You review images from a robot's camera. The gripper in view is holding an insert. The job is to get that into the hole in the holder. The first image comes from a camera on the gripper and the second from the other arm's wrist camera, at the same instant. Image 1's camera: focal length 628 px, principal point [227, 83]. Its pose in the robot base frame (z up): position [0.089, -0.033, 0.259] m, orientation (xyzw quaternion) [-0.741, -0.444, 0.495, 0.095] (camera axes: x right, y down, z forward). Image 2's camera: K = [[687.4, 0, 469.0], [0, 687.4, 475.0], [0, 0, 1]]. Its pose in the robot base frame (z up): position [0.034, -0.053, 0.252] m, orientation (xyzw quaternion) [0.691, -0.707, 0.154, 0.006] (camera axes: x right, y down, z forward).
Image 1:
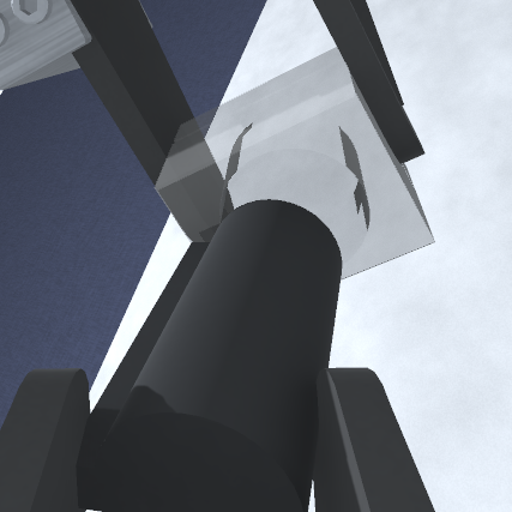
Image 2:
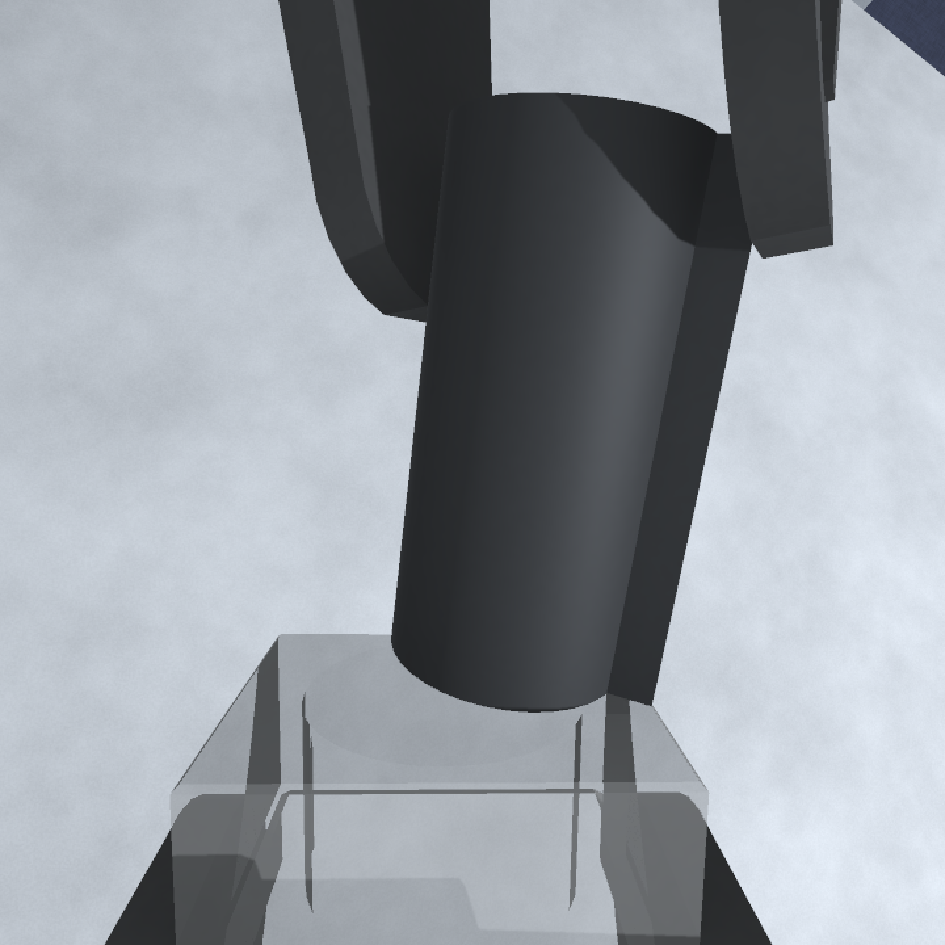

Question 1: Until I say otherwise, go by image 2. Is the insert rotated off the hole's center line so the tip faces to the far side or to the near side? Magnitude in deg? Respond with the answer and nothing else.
6.7° to the far side

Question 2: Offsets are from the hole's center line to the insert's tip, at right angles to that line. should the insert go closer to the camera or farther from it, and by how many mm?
closer to the camera, 4.0 mm

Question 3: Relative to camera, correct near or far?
Near

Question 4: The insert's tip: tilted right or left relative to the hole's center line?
left

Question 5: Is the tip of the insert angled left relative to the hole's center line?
yes

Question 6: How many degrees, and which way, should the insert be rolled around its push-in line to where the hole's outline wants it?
22.2° counterclockwise.

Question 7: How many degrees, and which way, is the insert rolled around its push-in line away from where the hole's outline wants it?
22.2° clockwise.
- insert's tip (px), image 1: [275, 259]
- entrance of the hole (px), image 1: [293, 216]
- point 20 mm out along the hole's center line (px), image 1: [294, 313]
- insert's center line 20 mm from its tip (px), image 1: [243, 356]
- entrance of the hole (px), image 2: [444, 691]
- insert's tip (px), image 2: [504, 646]
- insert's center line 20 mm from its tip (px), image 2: [542, 400]
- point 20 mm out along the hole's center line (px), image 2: [446, 425]
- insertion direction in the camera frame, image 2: [-0.01, 0.99, 0.12]
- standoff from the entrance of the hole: 2.1 mm
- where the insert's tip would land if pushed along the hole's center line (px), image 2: [503, 671]
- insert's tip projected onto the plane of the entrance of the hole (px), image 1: [276, 250]

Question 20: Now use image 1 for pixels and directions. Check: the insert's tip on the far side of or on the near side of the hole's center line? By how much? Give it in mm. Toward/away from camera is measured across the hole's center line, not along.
5.6 mm to the far side

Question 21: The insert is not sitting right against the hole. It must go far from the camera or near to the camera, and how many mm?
Near to the camera, by 5.6 mm.

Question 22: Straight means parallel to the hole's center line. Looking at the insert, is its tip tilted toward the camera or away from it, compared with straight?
away

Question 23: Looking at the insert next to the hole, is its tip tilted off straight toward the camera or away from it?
Its tip is tilted off away from the camera.
